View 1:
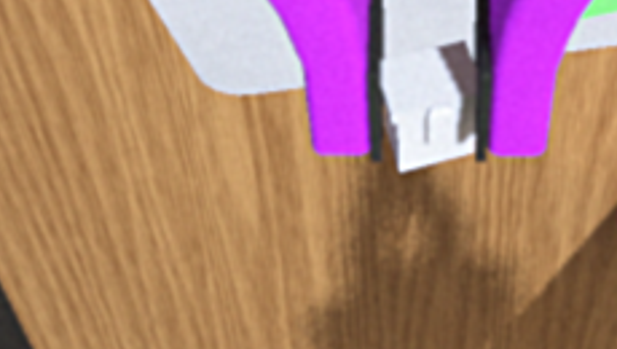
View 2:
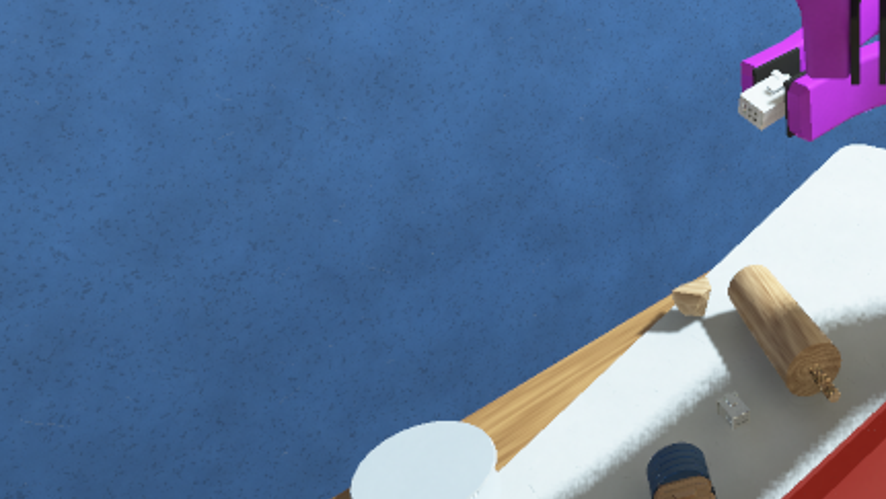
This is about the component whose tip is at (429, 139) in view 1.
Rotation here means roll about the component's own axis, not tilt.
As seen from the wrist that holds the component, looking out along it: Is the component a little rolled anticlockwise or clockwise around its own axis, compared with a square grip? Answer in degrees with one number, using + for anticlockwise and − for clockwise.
+17

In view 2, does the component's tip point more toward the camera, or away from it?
Toward
